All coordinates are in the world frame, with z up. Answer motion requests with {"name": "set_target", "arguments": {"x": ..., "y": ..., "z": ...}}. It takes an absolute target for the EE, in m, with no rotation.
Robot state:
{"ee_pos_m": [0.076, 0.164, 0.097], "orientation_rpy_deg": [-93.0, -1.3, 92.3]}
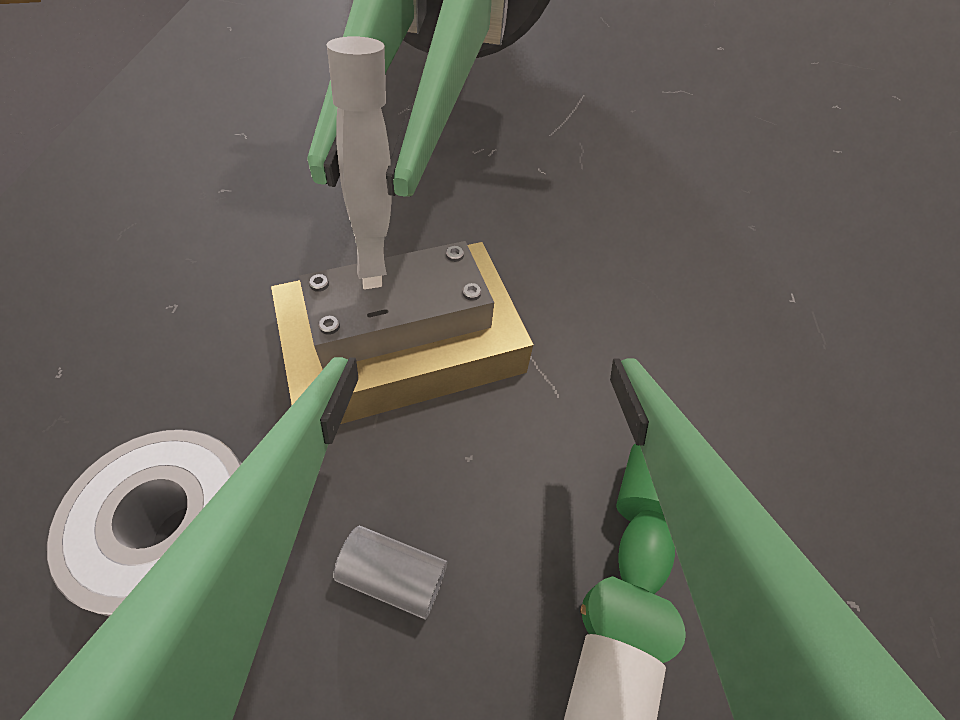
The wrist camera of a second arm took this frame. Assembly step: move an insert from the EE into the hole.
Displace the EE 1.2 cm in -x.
{"name": "set_target", "arguments": {"x": 0.064, "y": 0.164, "z": 0.097}}

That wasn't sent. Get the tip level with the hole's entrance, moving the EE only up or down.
{"name": "set_target", "arguments": {"x": 0.076, "y": 0.164, "z": 0.091}}

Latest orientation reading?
[-93.0, -1.3, 92.3]
